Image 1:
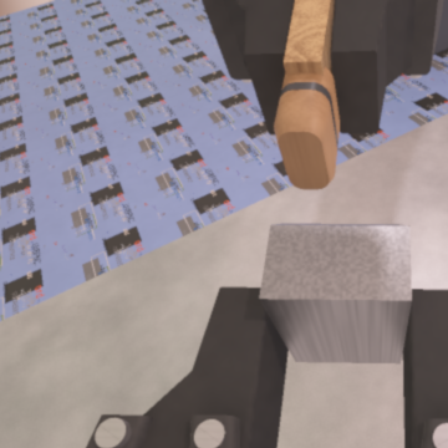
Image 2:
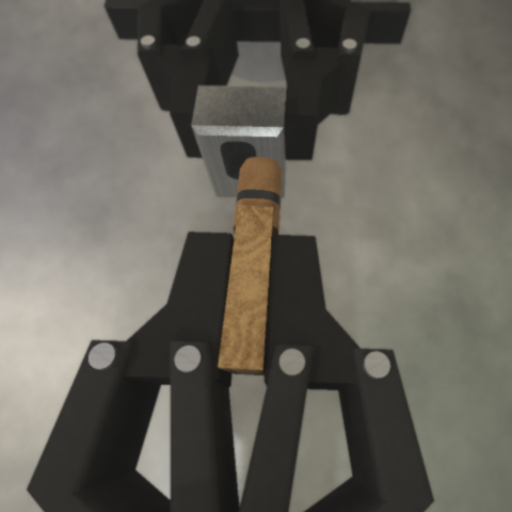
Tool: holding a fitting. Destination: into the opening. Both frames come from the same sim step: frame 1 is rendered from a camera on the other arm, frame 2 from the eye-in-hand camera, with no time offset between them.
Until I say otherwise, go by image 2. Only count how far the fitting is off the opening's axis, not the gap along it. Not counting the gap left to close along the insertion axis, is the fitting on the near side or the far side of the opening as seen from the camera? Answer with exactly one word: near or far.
near
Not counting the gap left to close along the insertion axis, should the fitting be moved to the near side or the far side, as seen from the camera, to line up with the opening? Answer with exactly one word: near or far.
far
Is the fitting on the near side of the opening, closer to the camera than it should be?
Yes
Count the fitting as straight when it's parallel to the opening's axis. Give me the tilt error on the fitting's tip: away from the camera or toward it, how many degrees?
Toward the camera, 2.4°
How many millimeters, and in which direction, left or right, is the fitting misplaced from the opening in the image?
6.6 mm, right
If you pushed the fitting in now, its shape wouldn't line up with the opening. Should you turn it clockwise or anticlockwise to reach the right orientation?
Turn it anticlockwise.
